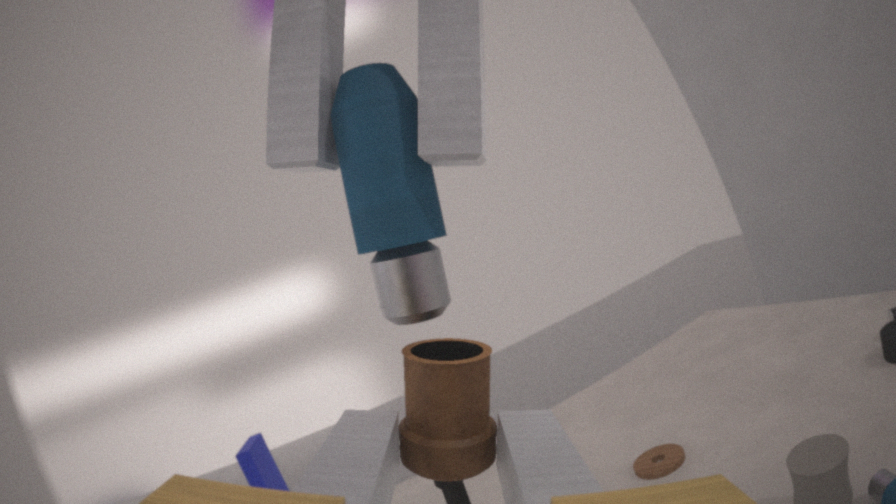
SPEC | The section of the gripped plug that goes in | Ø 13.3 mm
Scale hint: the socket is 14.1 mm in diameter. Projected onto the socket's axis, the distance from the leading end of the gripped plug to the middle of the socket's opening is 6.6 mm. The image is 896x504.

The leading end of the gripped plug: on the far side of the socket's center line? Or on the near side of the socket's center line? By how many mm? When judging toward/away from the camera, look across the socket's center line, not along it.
0.8 mm to the near side
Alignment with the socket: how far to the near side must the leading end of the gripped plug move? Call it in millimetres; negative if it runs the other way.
-0.8
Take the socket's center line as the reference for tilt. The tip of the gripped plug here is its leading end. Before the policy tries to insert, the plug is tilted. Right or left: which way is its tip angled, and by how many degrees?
Right, 11 degrees
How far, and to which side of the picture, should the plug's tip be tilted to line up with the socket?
11° to the left
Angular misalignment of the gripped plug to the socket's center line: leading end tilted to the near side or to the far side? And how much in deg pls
2 degrees to the near side
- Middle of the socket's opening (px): (446, 350)
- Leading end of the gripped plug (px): (418, 318)
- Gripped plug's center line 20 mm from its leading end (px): (395, 213)
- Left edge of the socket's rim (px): (410, 350)
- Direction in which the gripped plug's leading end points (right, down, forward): [0.21, 0.98, 0.05]
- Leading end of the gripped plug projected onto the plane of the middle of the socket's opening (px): (419, 351)
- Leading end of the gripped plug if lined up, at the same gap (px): (446, 316)
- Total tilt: 12 degrees
